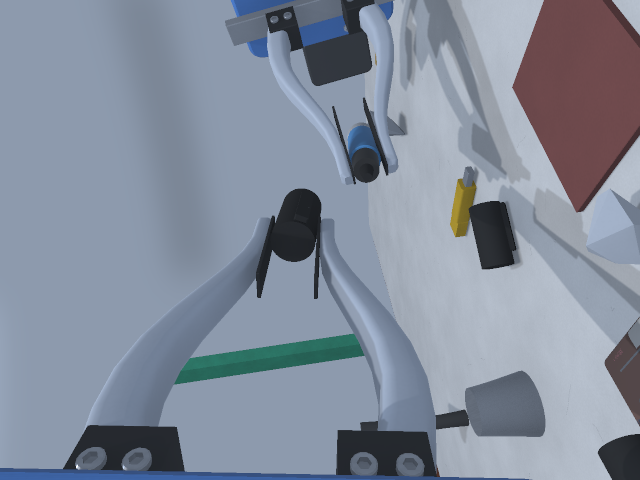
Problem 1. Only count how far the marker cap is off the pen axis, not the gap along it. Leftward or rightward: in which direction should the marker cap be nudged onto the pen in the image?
Rightward
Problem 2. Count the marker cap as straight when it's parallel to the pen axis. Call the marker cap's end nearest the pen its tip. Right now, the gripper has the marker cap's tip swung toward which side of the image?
Right
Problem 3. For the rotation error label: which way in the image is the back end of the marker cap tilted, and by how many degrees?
Left, 2°
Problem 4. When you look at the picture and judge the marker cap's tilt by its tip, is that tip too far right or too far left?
The tip is too far right.
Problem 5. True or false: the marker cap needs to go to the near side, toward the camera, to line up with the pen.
True
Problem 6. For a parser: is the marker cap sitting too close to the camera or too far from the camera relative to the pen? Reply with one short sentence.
It is too far from the camera.
